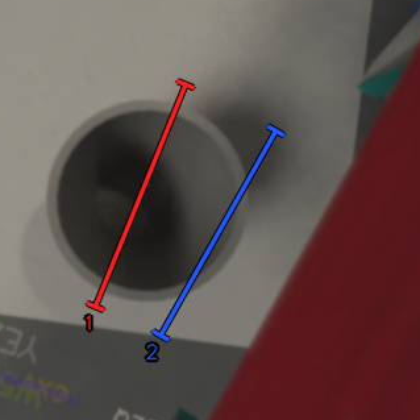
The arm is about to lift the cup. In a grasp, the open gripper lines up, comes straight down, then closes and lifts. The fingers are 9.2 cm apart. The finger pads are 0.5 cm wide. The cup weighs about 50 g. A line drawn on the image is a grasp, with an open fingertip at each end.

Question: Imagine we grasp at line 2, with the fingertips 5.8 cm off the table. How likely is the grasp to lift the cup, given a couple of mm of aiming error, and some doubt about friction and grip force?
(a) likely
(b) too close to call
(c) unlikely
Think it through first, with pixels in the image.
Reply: Open fingertips: (160, 335) and (275, 130)
Way in: clear.
The fingers overlap it by 2.4 cm from their tips.
They only catch its edge, so the first finger pushes it aside.
Answer: c
